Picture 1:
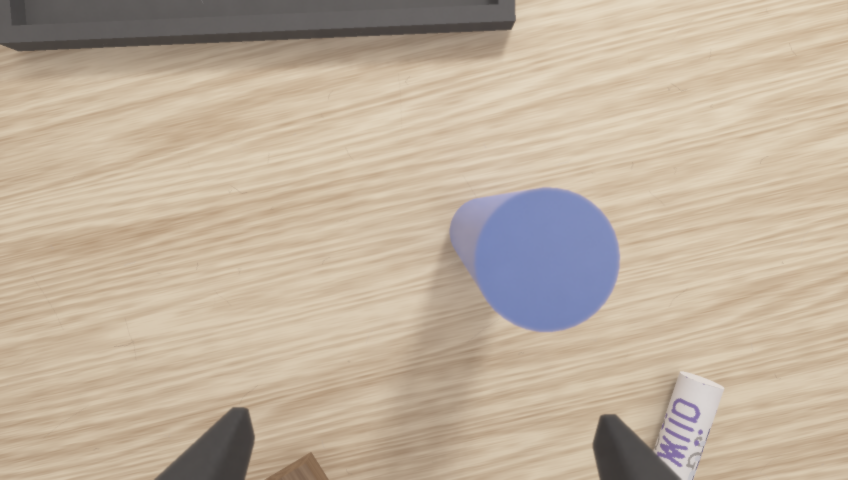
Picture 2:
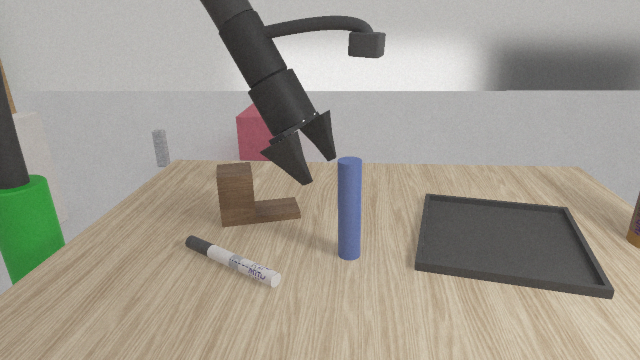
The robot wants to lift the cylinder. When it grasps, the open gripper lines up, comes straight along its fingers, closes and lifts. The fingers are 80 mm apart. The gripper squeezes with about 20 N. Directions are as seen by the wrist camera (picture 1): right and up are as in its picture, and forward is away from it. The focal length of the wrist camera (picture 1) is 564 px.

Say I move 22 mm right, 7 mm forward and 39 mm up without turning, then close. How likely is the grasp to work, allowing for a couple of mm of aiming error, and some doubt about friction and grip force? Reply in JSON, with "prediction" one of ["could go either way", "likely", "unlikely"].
{"prediction": "likely"}

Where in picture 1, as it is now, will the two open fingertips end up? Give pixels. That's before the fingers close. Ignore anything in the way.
(348, 255) and (675, 260)

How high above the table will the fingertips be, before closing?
84 mm

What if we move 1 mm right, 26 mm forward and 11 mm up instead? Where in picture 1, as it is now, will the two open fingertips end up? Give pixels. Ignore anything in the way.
(284, 354) and (572, 359)

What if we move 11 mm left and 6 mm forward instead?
(215, 415) and (545, 421)

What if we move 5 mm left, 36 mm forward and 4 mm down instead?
(271, 397) and (541, 402)

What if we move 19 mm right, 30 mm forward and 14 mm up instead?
(350, 341) and (630, 346)

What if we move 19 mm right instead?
(331, 422) and (676, 429)

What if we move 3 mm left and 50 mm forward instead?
(290, 372) and (538, 376)

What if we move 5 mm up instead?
(251, 399) and (596, 405)

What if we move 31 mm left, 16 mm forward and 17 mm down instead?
(153, 468) and (459, 474)
